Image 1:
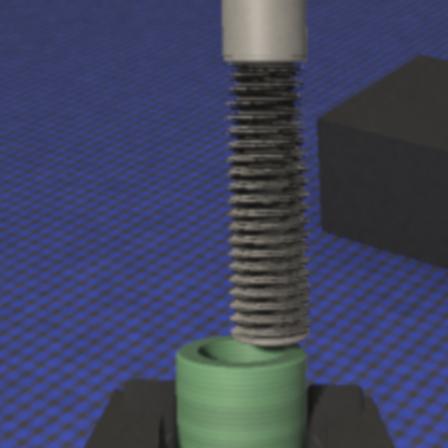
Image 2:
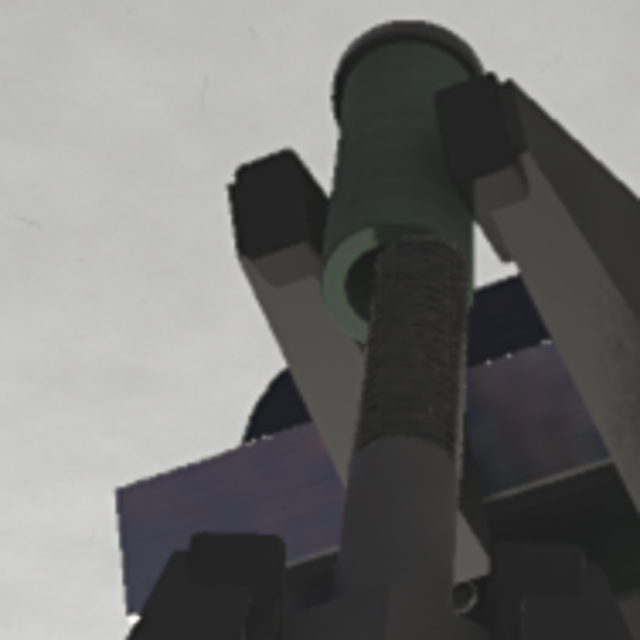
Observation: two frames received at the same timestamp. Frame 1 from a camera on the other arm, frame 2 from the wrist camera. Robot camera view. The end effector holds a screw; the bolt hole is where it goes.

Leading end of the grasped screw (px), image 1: (271, 336)
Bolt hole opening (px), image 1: (241, 350)
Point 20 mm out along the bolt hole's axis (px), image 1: (240, 185)
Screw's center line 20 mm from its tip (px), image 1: (267, 173)
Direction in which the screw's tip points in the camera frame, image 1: [0.00, 0.97, 0.25]
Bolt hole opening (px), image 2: (396, 288)
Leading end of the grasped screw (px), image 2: (423, 273)
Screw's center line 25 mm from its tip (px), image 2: (409, 423)
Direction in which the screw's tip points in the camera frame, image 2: [0.03, -0.63, 0.78]
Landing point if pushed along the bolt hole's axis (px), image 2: (423, 266)
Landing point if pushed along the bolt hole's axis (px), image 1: (271, 347)
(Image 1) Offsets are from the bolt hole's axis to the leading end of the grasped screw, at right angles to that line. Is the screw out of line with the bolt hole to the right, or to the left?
right
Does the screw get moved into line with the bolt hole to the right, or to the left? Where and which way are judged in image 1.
left
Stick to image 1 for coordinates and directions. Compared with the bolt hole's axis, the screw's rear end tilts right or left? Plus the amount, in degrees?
1 deg left
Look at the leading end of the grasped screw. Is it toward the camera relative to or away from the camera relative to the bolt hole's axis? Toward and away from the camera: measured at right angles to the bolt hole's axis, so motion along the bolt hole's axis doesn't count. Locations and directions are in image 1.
Away
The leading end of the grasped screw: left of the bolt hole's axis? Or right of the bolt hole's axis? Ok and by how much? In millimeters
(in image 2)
3 mm right
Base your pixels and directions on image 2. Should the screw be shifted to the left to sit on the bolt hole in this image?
Yes
